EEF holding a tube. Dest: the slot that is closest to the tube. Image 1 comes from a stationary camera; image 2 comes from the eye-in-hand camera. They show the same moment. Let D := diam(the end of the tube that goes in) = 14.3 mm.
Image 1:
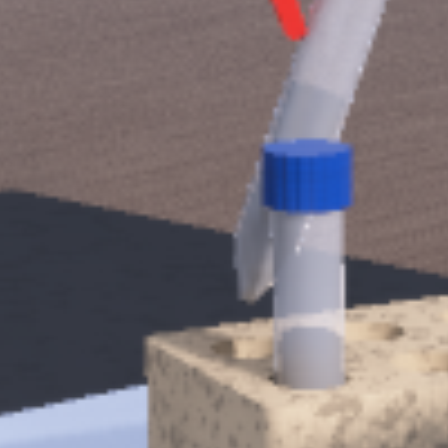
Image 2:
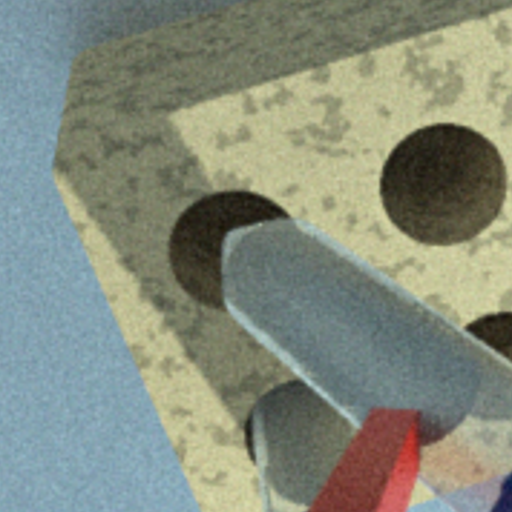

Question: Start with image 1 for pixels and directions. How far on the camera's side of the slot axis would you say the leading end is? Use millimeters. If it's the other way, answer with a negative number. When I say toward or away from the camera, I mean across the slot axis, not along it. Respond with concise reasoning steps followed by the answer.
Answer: Image 1: leading end at [246, 300], slot at [250, 347]
Image 2: leading end at [237, 242], slot at [236, 252]
Let g be the gap along the axis, d the offset away from image 1's camera, and s the offset to the right in image 1
s ≈ -0.7 mm
In image 1 it looks 9.9 mm out along the axis: 0.97 g + 0.26 d = 9.9
In image 2 it looks -1.1 mm out along the axis: 0.34 g - 0.92 d + 0.21 s = -1.1
Solving: g = 9.0 mm, d = 4.4 mm
So: -4.4
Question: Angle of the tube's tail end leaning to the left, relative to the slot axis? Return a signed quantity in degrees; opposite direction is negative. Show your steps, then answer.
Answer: Leading end at [246, 300]
50 mm back along its center line: [323, 78]
If it were straight, that would be at [241, 67]
The difference has a component of 81.0 px to the right
At about 4.8 px/mm, that's 81.0 / 4.8 = 16.9 mm
Its tail end leans asin(16.9 / 50) = 20° that way, so its leading end points to the left
So: -20
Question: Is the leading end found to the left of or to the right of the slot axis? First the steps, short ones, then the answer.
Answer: Leading end at [246, 300], slot at [250, 347]
Gap along the axis ≈ 9.1 mm
Pushed straight in, it lands at [247, 342]
Its miss has a component of 3.4 px to the left
Scale that way ≈ 4.73 px/mm
Offset = 3.4 / 4.73 = 0.7 mm
So: left
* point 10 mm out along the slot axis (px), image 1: [249, 301]
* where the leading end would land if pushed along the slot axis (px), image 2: [234, 218]
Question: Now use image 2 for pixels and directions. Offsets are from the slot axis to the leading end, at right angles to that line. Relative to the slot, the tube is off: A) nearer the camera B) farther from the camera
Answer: A
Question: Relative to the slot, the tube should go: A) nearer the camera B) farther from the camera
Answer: B
